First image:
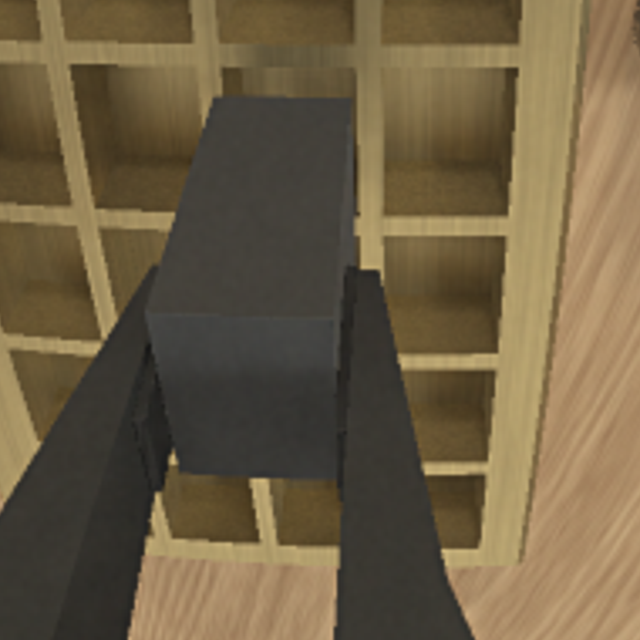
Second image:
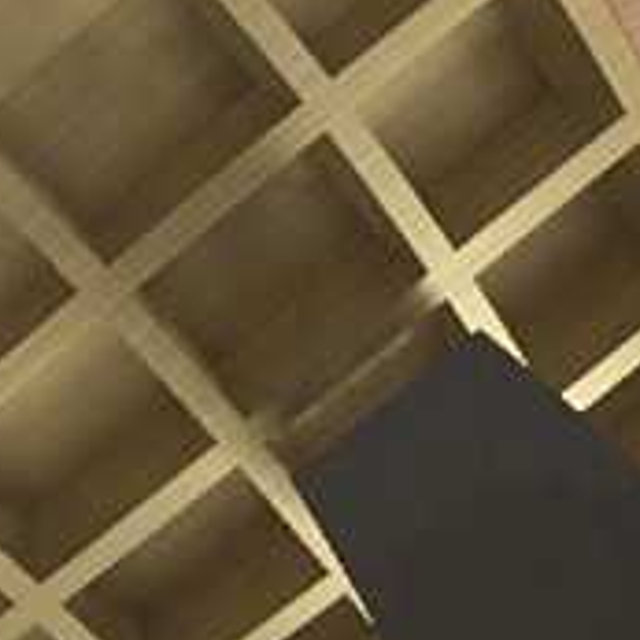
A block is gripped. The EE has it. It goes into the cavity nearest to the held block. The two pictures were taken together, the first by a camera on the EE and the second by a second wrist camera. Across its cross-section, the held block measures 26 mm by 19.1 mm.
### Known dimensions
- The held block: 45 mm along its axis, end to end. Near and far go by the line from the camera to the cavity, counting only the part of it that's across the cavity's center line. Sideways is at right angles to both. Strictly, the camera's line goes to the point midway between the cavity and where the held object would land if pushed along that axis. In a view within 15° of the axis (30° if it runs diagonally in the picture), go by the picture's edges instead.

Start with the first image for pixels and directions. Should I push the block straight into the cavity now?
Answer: Yes. It's lined up and straight, so push it straight in.
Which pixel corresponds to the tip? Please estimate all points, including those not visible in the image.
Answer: (287, 174)
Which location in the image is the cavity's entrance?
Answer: (292, 145)
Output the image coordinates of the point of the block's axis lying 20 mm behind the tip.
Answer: (272, 262)
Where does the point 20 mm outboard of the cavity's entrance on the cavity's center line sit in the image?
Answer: (277, 224)
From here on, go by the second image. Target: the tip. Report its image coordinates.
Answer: (428, 463)
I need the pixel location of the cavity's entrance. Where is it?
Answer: (401, 432)
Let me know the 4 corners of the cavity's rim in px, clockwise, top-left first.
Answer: (263, 444), (447, 297), (527, 422), (354, 556)
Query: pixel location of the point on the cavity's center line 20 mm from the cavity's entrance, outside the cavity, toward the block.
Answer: (471, 517)
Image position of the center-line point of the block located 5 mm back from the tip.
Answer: (446, 485)
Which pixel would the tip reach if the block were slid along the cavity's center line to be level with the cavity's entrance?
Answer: (402, 432)
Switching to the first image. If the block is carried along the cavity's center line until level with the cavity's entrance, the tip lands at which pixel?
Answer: (292, 144)
